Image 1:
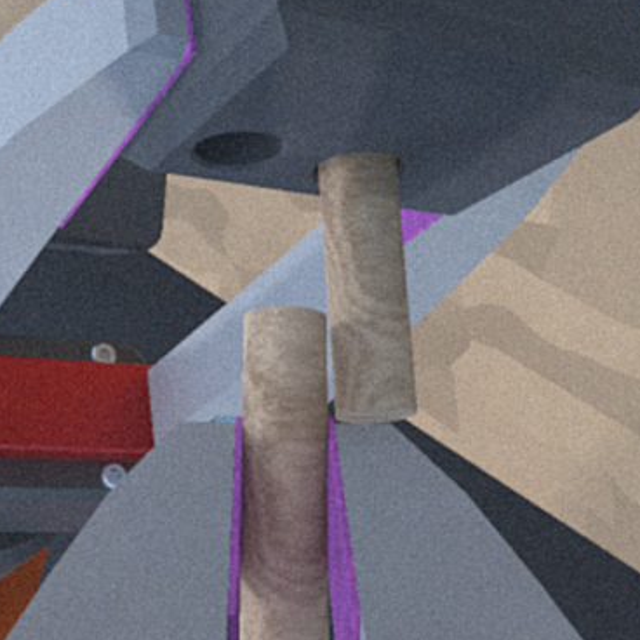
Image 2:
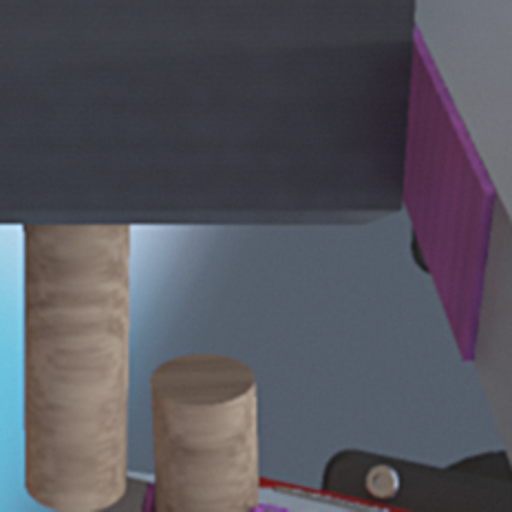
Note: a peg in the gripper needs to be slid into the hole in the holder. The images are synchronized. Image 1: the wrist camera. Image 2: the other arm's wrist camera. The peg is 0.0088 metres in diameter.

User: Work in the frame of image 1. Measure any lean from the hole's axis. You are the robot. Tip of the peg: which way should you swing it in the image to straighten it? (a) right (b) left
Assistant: b
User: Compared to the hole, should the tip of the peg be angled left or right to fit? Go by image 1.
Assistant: Left.
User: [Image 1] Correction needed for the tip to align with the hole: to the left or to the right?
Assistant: Left
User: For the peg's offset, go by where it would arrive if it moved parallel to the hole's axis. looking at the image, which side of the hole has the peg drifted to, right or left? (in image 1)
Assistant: right
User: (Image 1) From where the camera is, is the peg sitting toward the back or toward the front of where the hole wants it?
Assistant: back
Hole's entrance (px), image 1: (238, 152)
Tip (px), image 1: (285, 317)
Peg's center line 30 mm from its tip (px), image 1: (284, 605)
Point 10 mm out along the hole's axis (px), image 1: (243, 240)
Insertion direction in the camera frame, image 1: [-0.06, -0.98, 0.21]
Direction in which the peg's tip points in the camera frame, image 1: [0.01, -0.98, 0.21]
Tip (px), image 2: (202, 378)
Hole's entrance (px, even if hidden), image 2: (262, 182)
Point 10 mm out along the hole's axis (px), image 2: (258, 293)
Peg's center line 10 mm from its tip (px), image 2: (206, 483)
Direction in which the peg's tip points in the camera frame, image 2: [-0.06, -0.97, -0.26]
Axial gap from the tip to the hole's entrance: 18.0 mm
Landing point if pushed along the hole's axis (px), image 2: (208, 181)
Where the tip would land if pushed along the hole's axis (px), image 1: (275, 157)
